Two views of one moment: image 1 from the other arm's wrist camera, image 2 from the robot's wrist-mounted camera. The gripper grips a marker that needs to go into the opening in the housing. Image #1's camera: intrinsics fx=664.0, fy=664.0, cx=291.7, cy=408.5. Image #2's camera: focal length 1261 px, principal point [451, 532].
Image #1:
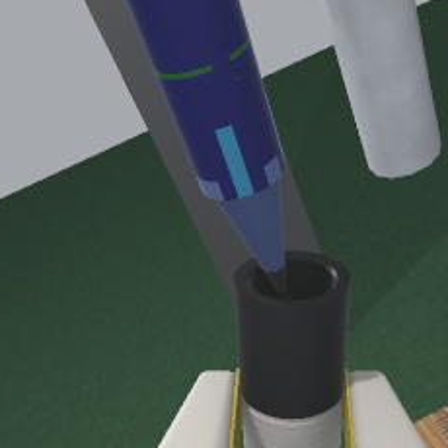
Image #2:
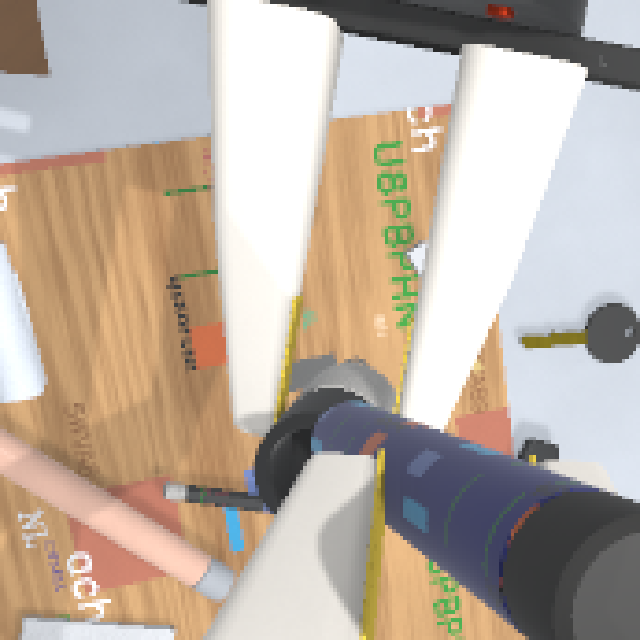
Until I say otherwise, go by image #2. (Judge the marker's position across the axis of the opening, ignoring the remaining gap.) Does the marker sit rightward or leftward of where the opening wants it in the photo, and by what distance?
Rightward, 3.2 mm

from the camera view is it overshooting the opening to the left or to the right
to the right

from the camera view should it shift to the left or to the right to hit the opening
to the left

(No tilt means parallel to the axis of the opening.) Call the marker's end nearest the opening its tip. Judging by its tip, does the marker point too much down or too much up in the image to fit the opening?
down

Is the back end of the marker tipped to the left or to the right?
right

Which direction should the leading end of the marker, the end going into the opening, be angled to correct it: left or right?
right

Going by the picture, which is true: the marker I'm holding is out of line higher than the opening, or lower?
higher
